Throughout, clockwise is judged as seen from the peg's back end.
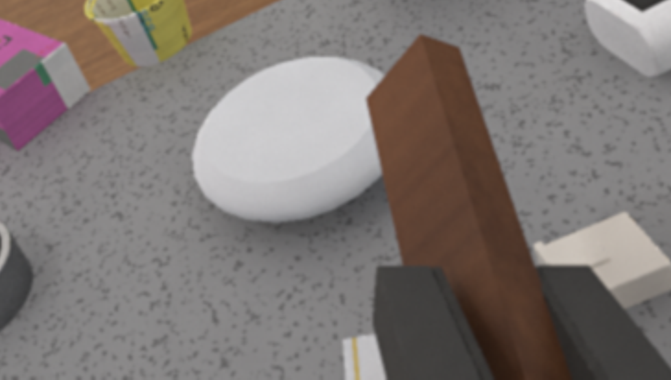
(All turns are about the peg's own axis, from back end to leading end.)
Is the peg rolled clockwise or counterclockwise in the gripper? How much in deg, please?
24° clockwise
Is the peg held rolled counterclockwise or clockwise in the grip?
clockwise
